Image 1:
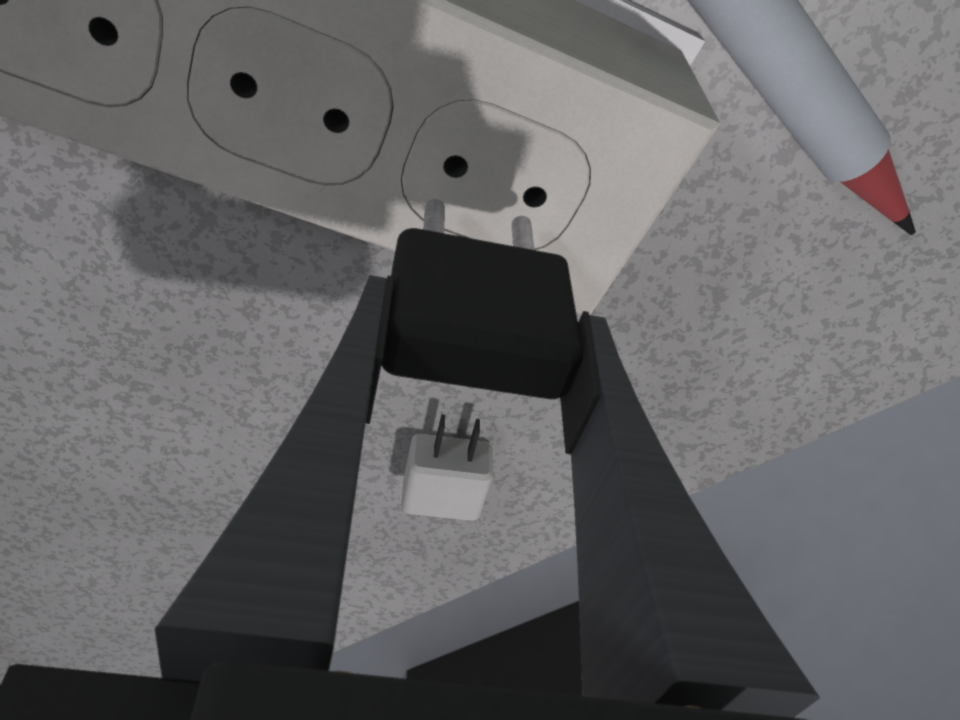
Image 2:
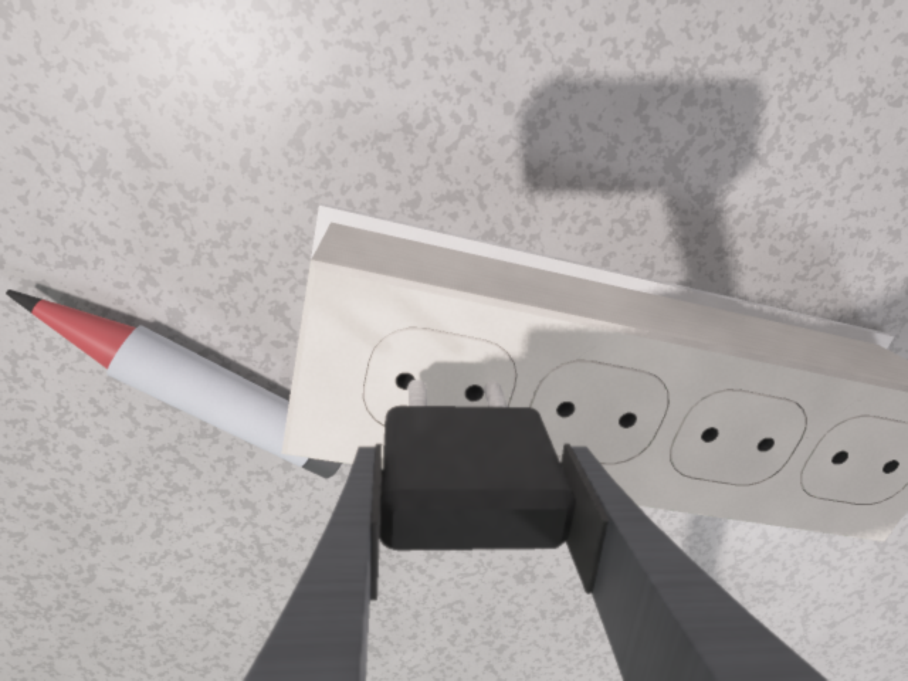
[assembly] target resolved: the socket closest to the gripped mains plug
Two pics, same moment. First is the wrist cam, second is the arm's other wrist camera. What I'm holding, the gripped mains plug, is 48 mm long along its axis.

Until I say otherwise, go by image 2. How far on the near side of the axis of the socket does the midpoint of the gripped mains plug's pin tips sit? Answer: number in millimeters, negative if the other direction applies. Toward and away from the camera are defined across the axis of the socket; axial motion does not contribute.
3.8
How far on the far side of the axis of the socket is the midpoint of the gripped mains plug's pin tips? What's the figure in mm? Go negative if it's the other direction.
-3.8
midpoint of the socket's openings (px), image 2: (440, 387)
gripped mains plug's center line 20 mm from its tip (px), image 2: (462, 433)
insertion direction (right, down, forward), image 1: [-0.01, -0.68, 0.74]
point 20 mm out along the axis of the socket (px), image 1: (498, 232)
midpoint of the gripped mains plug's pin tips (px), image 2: (454, 386)
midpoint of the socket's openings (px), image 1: (495, 182)
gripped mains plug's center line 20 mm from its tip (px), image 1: (479, 269)
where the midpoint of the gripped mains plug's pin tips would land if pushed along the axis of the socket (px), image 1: (478, 196)
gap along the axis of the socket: 7.4 mm
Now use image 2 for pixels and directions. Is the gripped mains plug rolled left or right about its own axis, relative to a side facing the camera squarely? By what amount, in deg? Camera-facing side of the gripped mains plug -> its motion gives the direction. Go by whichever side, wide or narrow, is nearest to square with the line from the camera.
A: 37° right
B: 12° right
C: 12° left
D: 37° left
B
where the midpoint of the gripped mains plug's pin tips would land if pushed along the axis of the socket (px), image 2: (452, 372)
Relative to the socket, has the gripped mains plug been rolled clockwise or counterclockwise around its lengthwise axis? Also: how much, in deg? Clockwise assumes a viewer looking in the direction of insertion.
10° counterclockwise
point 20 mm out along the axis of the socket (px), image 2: (446, 430)
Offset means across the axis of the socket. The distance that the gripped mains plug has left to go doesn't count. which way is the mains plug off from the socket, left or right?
right
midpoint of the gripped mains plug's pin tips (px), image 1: (478, 214)
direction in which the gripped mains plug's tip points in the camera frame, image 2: [-0.08, -0.42, 0.91]
